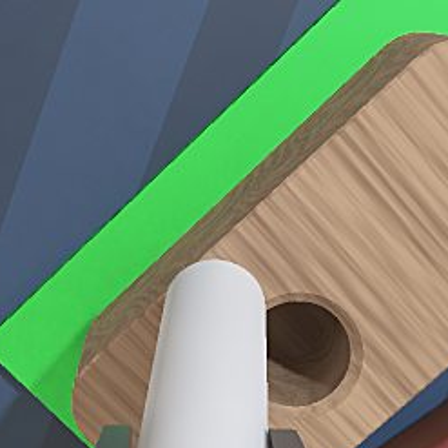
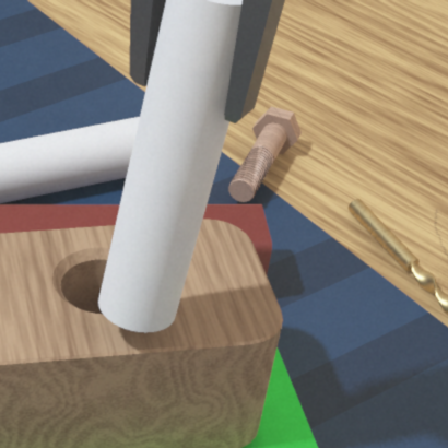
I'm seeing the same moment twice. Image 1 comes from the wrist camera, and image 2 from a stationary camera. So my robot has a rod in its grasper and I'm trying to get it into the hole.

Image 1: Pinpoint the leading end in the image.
[215, 308]
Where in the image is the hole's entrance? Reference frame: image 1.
[297, 357]
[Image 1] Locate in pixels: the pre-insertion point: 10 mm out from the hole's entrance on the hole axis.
[303, 375]
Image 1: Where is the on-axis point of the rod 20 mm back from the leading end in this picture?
[211, 355]
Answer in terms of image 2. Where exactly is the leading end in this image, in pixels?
[137, 307]
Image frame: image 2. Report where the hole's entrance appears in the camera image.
[104, 279]
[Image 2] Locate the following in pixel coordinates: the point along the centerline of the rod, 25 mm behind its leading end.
[161, 209]
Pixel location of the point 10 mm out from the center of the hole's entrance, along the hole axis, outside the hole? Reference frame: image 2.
[107, 245]
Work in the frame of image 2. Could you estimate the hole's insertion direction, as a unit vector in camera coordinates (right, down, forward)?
[-0.02, 0.69, 0.72]
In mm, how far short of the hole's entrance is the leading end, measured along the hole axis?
7.0 mm
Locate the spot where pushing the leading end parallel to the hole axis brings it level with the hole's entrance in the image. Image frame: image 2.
[134, 331]
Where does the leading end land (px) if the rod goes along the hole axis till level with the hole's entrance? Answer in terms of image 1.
[213, 297]
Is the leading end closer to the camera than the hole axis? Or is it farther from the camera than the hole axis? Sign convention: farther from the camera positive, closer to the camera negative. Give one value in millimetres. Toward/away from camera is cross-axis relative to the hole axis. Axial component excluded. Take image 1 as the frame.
-14.0
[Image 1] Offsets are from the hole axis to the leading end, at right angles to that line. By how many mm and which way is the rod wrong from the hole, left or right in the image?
11.7 mm left
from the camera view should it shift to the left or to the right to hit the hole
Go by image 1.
to the right
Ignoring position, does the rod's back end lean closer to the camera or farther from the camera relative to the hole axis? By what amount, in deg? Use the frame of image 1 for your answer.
5.5 degrees farther
